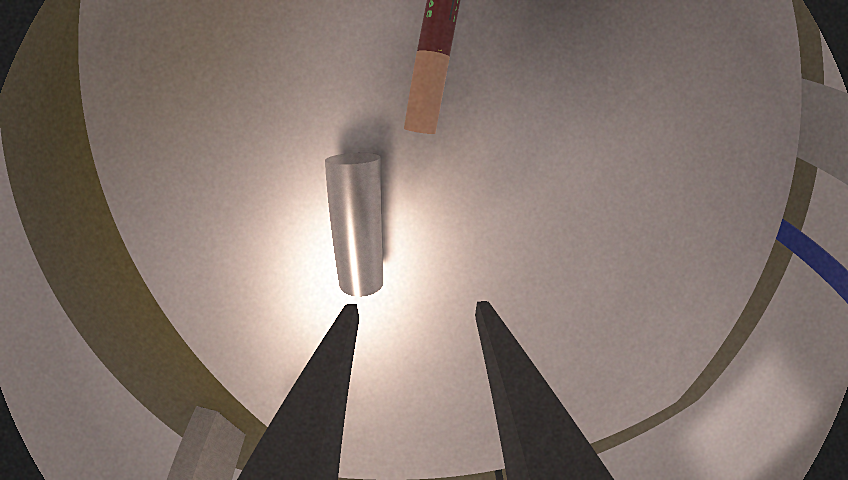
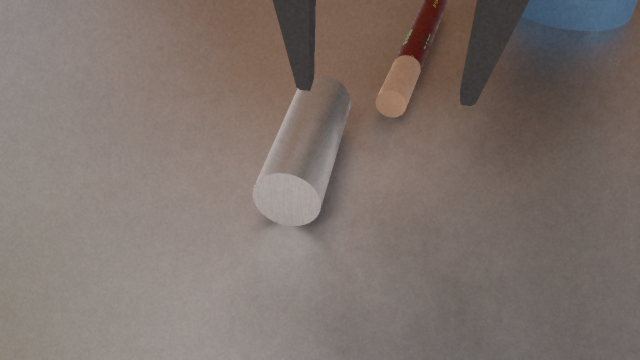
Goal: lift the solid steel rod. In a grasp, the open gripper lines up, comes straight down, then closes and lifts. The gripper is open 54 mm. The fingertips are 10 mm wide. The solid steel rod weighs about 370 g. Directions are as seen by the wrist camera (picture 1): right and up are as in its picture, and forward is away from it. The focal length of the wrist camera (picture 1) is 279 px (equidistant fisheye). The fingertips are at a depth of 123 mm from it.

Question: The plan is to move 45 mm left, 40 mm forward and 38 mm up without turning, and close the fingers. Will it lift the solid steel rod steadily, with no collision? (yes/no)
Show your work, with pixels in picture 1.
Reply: Open fingertips: [302, 231] and [387, 229]
Their height above the table: 3 mm
Way in: clear.
The fingers overlap it by 25 mm from their tips.
Width at the pads: 28 mm
Once gripped, the pads press on it head-on.
Weight: about 370 g
Center of mass: [356, 226], 8 mm horizontally from the middle of where it's gripped
The pads can hold that.
Answer: yes

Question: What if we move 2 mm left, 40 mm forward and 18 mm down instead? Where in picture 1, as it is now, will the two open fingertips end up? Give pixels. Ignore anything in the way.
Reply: [371, 322] and [460, 320]

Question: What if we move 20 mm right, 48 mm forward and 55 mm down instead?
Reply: [409, 371] and [489, 367]

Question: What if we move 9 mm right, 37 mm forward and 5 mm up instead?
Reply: [387, 287] and [480, 284]

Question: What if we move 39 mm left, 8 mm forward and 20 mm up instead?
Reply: [287, 263] and [391, 263]

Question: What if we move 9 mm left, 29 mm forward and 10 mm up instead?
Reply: [354, 280] and [451, 278]

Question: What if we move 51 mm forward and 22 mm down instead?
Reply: [377, 324] and [460, 322]

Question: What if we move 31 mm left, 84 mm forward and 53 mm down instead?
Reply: [347, 346] and [414, 347]
